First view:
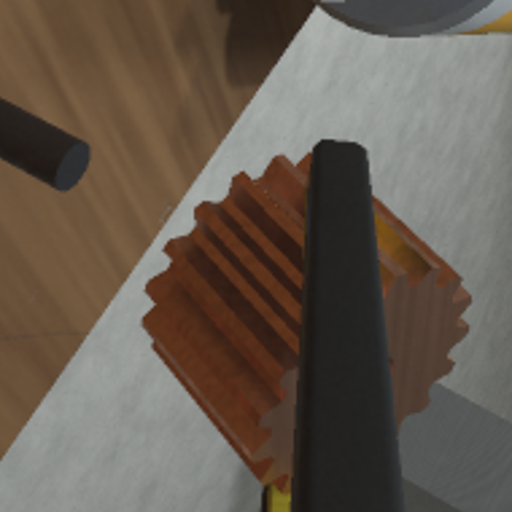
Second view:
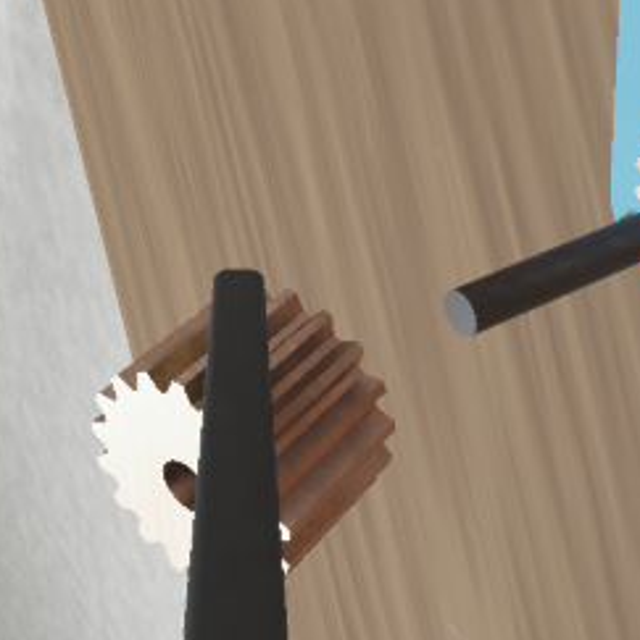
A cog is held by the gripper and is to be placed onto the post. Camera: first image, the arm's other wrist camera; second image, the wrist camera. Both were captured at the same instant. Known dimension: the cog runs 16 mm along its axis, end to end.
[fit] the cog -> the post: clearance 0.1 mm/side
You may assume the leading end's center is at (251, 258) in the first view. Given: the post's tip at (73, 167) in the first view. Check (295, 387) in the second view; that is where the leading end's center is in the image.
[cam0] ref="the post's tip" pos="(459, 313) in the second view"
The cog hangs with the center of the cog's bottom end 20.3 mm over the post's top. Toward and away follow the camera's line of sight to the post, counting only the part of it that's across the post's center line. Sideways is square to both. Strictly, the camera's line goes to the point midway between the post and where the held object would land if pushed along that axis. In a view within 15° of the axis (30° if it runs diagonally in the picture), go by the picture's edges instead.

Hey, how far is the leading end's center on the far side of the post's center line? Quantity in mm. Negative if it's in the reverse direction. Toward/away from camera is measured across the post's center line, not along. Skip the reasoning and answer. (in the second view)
+0.4

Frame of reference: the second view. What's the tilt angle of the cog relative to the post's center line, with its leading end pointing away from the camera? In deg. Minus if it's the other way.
+15

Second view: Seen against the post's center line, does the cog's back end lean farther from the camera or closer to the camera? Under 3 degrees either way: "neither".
closer

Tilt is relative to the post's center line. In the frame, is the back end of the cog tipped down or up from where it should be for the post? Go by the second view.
down

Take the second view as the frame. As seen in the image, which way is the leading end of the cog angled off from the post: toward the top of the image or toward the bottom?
top

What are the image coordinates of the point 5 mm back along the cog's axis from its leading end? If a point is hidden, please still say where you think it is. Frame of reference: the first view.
(285, 294)

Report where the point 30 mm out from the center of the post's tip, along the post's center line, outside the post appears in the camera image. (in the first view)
(345, 313)

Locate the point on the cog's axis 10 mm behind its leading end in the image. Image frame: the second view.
(230, 446)

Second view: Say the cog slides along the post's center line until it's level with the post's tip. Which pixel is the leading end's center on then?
(459, 317)

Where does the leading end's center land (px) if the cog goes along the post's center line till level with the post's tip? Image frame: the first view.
(73, 162)
